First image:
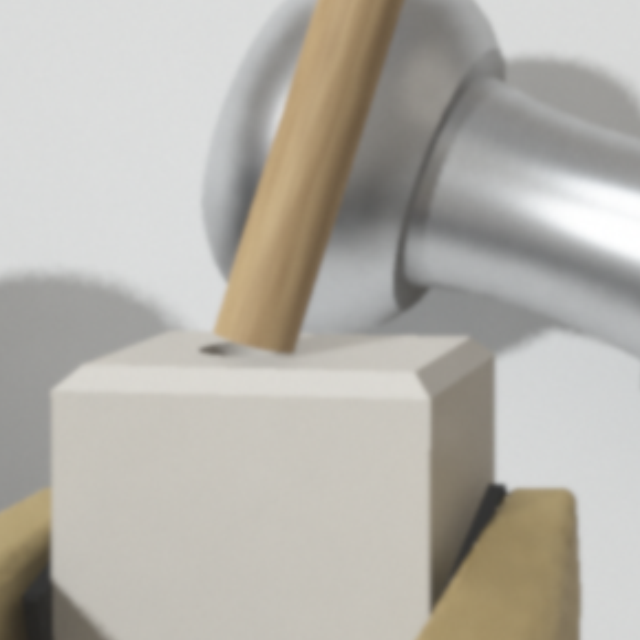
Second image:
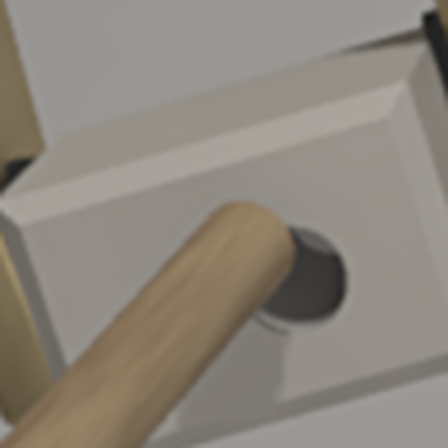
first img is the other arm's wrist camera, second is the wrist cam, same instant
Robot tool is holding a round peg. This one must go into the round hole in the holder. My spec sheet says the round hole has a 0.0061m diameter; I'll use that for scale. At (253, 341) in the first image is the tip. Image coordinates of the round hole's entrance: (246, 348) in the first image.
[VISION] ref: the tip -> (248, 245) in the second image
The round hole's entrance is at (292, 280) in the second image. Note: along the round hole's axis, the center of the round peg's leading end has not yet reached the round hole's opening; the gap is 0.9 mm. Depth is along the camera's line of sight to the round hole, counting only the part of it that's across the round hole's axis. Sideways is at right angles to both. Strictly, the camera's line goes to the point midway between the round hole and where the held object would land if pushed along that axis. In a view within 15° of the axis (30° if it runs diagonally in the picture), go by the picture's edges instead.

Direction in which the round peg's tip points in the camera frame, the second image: [0.24, -0.34, 0.91]
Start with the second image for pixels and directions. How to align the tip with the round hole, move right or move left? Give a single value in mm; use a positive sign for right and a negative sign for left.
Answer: 3.0
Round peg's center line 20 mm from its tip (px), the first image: (346, 47)
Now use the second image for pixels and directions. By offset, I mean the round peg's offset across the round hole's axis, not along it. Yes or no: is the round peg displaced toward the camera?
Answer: Yes
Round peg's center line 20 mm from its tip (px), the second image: (103, 409)
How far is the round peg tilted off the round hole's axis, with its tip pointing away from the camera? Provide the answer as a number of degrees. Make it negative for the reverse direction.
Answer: -16
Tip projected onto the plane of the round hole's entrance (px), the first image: (253, 355)
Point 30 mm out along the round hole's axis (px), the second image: (206, 436)
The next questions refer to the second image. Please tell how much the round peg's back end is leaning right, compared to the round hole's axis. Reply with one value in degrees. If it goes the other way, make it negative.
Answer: -5
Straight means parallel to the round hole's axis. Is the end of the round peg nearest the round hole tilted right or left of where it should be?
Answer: right
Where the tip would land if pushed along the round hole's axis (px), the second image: (250, 241)
